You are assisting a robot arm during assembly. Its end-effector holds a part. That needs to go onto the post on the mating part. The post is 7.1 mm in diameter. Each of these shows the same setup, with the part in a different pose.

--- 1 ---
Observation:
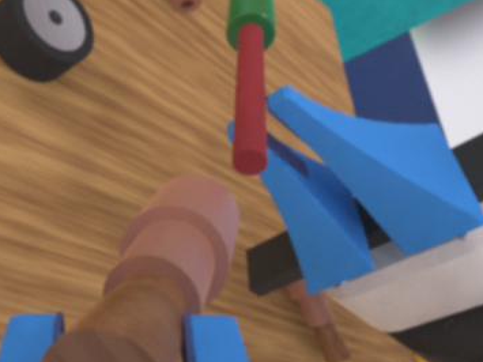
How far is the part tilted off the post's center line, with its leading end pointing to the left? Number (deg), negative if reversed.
-5
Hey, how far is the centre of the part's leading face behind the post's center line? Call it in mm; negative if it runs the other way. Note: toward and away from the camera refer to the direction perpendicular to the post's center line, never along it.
5.3
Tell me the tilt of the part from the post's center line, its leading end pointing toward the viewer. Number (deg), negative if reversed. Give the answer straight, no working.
-28
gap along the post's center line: 11.5 mm

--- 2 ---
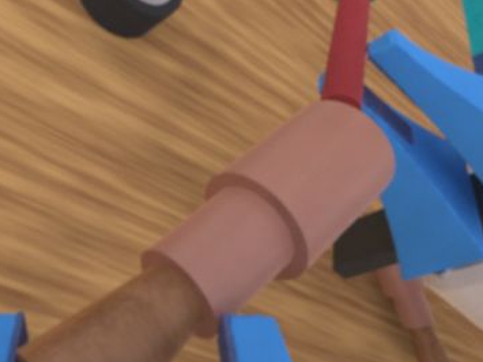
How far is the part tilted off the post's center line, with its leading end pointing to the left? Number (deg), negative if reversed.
-27
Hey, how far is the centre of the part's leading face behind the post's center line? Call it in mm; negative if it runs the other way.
-1.4
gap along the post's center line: 12.2 mm

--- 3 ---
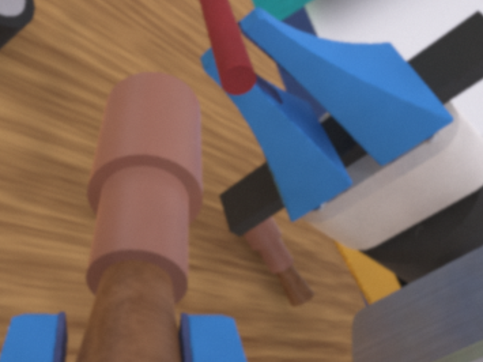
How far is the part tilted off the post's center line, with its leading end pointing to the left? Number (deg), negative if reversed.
-5
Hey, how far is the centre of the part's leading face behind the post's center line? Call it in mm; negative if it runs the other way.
-4.4
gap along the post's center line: 11.1 mm

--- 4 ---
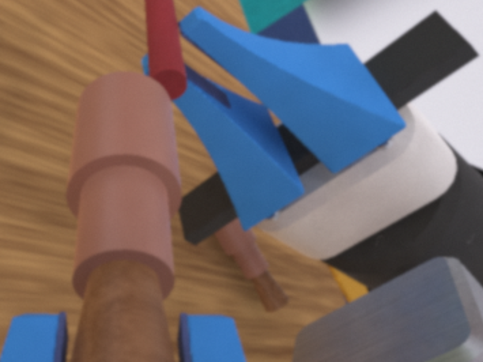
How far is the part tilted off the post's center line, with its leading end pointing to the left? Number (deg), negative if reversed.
0
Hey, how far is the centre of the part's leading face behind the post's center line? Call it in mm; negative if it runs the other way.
1.9
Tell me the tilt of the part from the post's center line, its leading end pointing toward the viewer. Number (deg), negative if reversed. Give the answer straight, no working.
0
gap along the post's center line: 4.9 mm

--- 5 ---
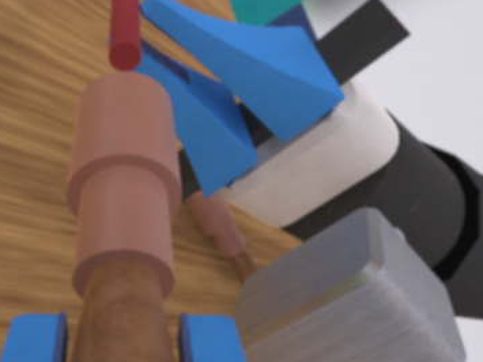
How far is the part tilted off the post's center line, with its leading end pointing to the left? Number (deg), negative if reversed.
0
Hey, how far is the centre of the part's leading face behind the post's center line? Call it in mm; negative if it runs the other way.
0.0
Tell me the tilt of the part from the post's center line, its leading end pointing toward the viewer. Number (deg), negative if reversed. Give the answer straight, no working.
0
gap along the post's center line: 19.6 mm

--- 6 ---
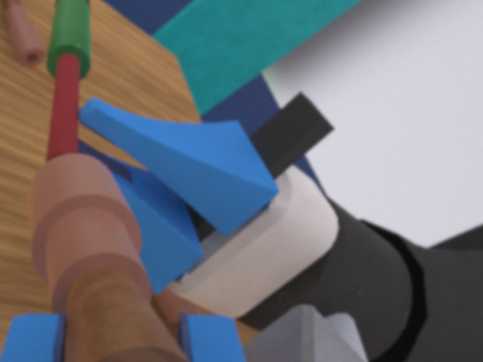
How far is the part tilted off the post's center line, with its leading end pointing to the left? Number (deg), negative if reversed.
6
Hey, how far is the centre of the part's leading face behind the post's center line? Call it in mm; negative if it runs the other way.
-2.2
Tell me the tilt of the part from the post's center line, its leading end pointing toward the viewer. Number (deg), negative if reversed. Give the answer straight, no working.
-16
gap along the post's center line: 13.2 mm

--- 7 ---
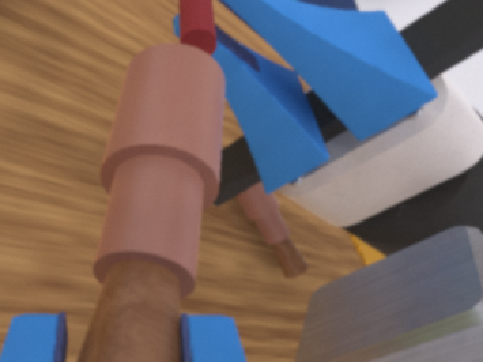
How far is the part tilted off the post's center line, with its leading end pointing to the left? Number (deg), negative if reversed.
-6
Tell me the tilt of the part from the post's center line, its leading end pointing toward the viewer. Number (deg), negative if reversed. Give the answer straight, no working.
5
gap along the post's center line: 12.2 mm
